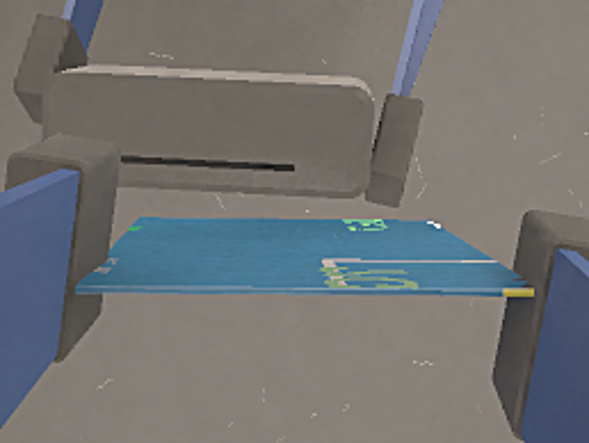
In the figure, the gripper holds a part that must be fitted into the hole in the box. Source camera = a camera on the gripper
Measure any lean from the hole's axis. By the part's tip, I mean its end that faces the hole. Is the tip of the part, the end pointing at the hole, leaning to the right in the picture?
No

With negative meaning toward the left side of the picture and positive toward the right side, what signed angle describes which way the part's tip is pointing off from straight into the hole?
-5°

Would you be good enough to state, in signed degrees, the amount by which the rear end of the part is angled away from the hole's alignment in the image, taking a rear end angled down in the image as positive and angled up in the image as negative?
-4°

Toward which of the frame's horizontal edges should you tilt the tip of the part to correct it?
Toward the top edge

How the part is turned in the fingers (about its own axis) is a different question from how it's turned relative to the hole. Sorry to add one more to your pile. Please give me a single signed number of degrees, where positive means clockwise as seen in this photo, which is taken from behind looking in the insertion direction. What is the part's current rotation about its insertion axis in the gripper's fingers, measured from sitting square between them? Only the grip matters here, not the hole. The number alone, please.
-8

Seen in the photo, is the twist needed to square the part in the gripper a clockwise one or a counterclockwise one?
It's a clockwise twist.

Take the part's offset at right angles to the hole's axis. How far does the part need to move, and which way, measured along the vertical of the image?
3.3 mm toward the top
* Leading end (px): (285, 221)
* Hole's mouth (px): (177, 162)
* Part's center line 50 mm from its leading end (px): (296, 253)
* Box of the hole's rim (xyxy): [65, 153, 291, 171]
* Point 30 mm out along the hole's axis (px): (158, 180)
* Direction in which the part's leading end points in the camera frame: [-0.03, -0.10, 0.99]
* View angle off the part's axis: 6 degrees
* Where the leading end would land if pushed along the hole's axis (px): (298, 177)
